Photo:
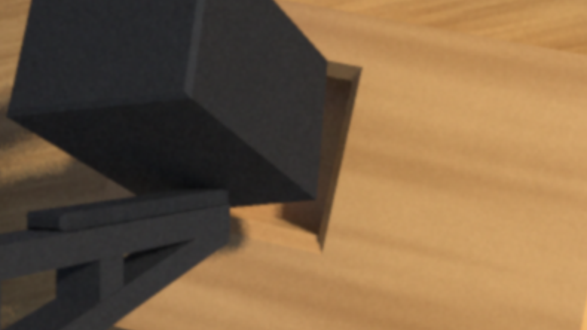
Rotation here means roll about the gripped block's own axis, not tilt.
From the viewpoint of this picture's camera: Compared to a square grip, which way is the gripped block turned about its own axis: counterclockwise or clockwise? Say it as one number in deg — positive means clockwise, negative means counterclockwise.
-6
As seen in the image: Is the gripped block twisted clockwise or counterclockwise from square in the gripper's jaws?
counterclockwise
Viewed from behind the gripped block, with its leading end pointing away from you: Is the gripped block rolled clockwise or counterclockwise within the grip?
counterclockwise
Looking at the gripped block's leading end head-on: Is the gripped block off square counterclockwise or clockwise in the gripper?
clockwise
